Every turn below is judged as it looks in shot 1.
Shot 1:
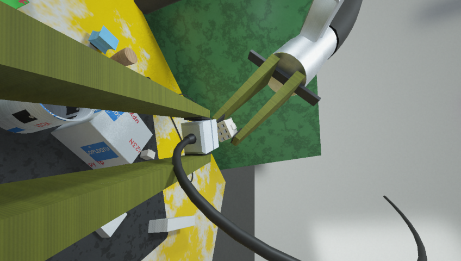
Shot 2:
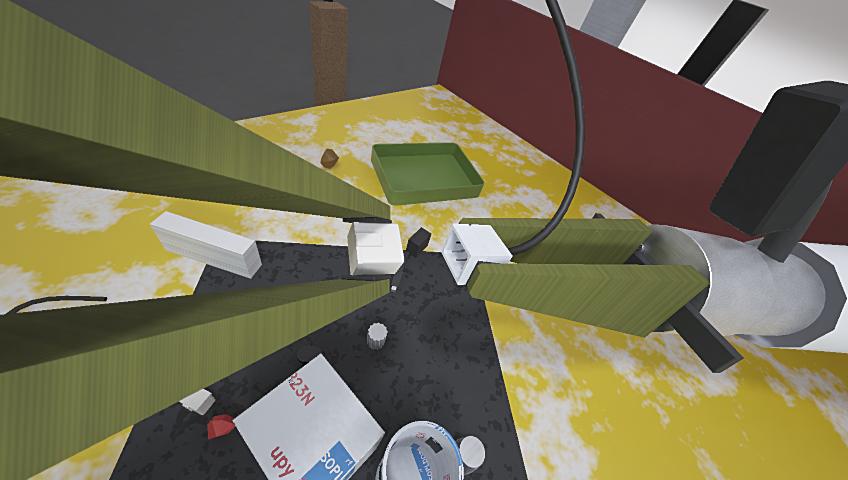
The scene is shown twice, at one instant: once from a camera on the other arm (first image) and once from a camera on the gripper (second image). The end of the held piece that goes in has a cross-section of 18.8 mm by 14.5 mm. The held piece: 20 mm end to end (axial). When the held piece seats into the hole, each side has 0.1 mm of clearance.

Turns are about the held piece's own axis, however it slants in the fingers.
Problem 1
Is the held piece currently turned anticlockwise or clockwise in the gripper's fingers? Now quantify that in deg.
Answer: clockwise, 27°
